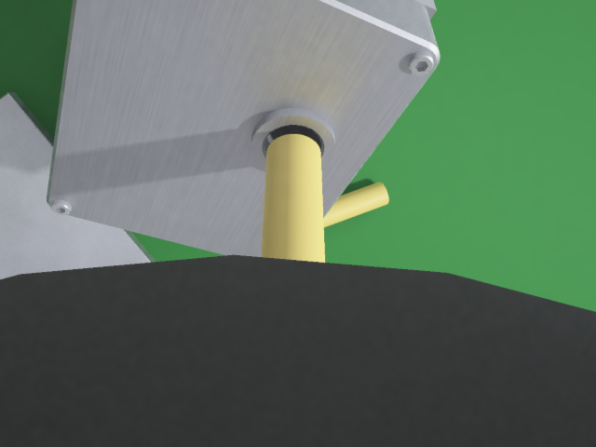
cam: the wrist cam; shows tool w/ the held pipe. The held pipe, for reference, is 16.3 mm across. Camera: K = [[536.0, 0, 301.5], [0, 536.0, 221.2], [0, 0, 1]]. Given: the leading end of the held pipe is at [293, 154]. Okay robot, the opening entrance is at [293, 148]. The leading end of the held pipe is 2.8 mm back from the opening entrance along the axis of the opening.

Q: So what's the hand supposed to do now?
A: It's lined up and straight, so push it straight in.
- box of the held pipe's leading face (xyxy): [266, 134, 320, 173]
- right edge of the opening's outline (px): [321, 148]
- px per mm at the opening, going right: 3.3
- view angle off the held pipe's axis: 43 degrees
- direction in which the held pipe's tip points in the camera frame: [0.00, -0.77, 0.64]
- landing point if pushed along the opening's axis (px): [293, 148]
